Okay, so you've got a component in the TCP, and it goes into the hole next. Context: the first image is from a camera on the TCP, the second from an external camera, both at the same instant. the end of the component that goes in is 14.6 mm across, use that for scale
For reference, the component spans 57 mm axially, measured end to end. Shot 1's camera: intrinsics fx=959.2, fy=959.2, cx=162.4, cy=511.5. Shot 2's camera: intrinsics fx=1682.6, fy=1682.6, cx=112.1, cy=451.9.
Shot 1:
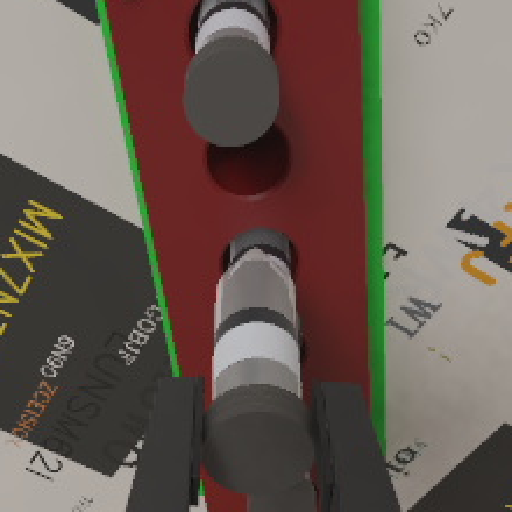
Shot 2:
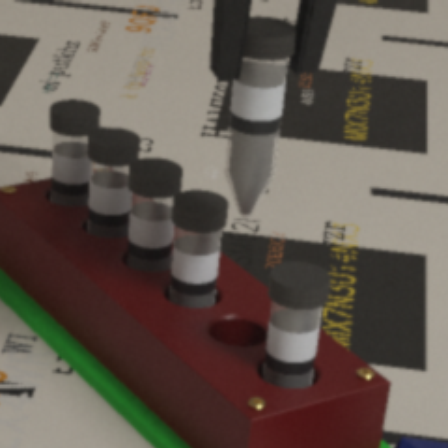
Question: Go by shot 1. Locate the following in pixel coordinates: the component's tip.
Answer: (254, 256)

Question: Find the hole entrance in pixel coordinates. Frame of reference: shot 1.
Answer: (247, 159)

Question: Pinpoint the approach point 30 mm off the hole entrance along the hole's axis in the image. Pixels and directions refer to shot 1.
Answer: (247, 228)

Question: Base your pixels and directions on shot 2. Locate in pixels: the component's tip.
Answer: (245, 214)

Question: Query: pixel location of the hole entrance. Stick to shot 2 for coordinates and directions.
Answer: (238, 330)

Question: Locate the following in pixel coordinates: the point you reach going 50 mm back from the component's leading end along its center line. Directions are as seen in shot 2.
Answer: (262, 52)

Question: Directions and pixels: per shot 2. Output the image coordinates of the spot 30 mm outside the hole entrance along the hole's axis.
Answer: (248, 243)

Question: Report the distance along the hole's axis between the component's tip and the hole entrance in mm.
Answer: 39.1 mm

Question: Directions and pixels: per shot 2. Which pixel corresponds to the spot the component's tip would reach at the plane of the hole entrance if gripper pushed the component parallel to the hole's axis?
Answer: (233, 329)

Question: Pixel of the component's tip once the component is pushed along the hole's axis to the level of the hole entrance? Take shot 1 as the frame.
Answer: (253, 163)

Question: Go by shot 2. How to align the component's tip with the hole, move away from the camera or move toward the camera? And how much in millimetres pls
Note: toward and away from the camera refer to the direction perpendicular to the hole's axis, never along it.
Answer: toward, 0.2 mm
